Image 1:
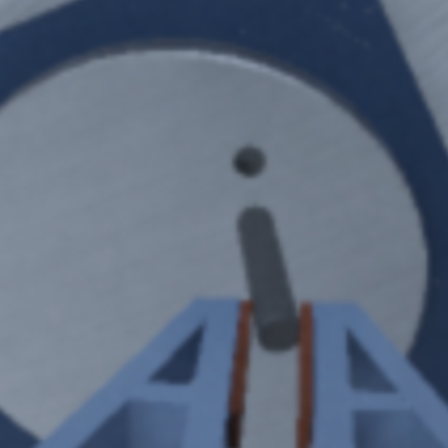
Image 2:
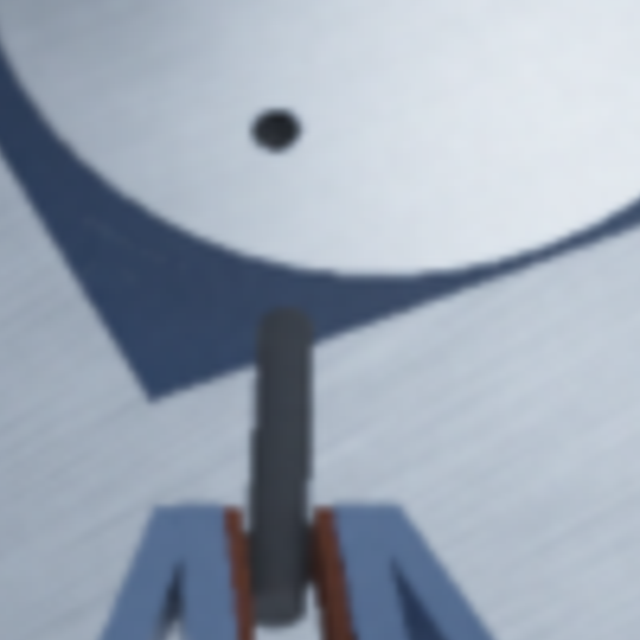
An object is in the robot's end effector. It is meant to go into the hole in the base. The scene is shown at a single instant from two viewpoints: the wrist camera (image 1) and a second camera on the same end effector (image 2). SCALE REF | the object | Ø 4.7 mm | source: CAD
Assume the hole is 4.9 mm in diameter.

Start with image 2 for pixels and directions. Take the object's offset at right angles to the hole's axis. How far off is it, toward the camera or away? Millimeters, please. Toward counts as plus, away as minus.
-1.9 mm
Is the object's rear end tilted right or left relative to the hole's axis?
Left
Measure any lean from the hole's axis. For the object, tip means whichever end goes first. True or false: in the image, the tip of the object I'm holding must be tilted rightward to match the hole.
False
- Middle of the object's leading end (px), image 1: (254, 221)
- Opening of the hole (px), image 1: (249, 161)
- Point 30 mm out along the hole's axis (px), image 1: (247, 249)
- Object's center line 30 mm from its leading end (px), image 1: (279, 333)
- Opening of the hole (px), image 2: (276, 130)
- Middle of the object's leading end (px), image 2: (286, 326)
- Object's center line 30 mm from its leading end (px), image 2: (274, 606)
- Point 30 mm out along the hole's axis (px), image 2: (302, 337)
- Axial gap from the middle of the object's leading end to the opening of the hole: 2.61 cm
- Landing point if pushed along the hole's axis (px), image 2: (266, 149)
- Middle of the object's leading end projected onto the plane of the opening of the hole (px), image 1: (255, 149)
